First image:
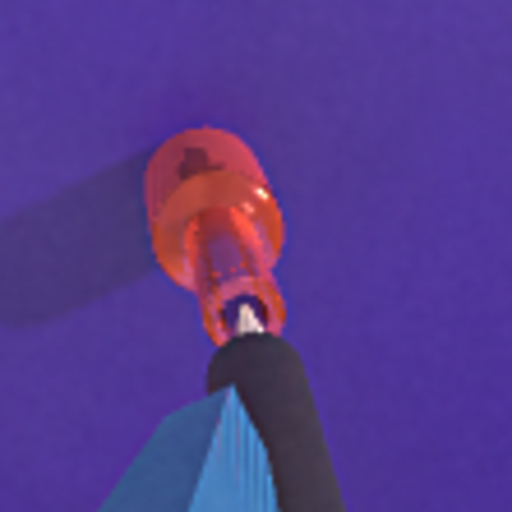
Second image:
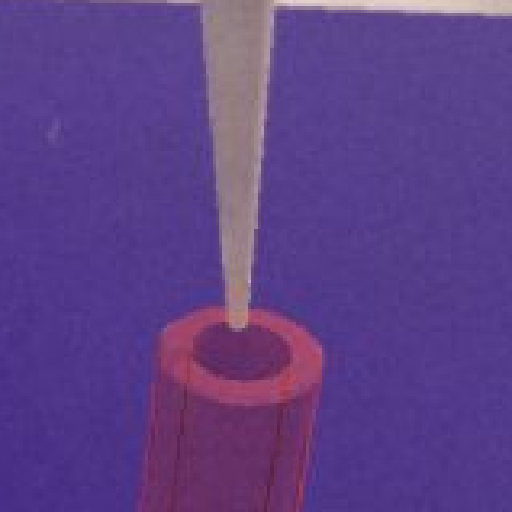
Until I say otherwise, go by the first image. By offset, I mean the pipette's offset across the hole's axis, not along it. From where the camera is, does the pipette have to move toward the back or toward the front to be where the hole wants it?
back

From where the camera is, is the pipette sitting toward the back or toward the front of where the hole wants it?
front

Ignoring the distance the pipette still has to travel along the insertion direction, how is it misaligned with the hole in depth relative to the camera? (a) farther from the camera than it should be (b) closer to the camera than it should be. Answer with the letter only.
b

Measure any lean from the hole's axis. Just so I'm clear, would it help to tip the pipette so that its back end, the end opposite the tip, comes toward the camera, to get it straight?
No

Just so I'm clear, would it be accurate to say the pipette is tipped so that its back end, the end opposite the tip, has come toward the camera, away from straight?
Yes

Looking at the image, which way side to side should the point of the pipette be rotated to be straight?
Left

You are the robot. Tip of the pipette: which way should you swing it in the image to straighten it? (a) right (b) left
b

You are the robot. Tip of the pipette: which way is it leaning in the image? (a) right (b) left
a
